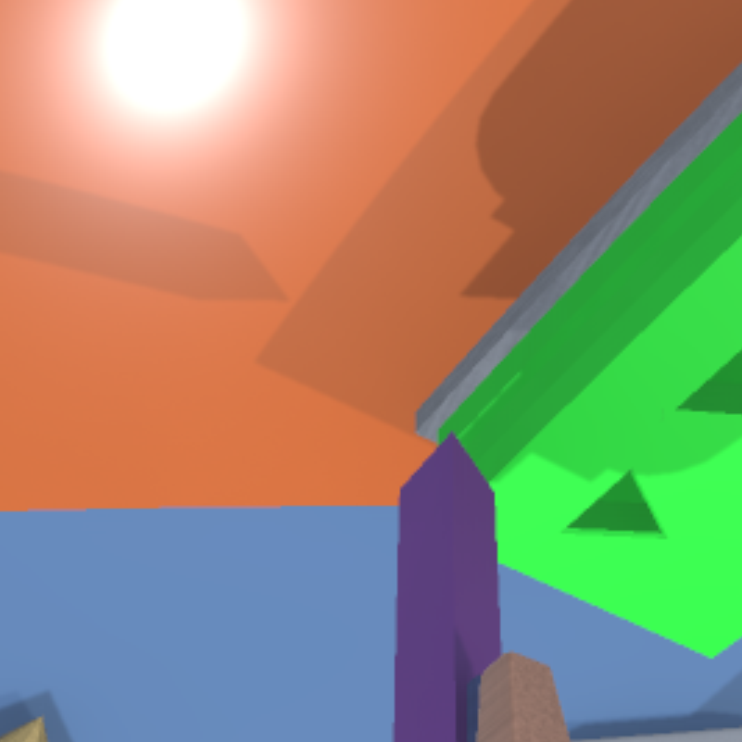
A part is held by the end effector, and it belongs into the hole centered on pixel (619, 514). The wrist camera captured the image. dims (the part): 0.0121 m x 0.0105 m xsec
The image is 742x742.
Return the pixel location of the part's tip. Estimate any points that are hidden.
(448, 470)

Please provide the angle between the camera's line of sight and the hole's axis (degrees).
47

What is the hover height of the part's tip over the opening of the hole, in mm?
1.2

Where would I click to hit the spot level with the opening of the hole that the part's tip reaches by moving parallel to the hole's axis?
(448, 463)

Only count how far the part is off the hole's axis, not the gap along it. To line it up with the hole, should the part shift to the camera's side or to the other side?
the other side

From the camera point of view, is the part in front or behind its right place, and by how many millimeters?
In front, 11.6 mm

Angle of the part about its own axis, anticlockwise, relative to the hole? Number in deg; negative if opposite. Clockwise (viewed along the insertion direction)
1

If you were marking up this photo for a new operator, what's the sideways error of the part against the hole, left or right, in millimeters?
Left, 21.5 mm

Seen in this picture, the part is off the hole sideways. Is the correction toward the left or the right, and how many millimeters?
Toward the right, 21.5 mm
